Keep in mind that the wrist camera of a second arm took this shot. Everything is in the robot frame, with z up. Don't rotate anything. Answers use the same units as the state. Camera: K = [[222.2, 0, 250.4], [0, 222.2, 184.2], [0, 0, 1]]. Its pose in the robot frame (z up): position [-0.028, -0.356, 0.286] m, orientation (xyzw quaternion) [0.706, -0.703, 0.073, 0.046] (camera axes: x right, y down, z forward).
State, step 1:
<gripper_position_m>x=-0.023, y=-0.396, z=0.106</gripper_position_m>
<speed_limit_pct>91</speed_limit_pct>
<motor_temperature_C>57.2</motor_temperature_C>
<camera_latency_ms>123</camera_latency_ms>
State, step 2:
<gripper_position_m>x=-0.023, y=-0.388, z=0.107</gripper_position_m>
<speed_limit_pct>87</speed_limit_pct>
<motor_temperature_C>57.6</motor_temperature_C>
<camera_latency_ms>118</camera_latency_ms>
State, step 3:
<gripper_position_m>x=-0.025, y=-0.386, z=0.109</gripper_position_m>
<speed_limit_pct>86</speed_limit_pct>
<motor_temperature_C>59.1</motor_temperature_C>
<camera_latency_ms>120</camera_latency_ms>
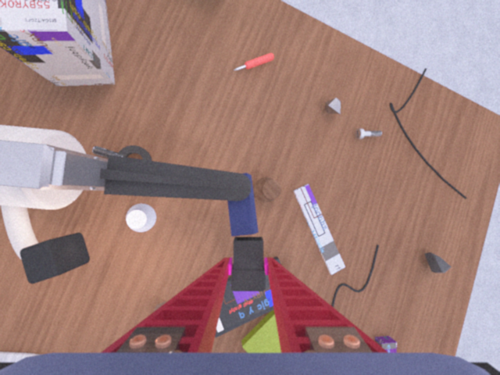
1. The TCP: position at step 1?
x=-0.023, y=-0.396, z=0.106
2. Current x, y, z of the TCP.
x=-0.025, y=-0.386, z=0.109
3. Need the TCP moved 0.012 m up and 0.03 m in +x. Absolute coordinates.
x=0.005, y=-0.386, z=0.121
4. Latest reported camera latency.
120 ms
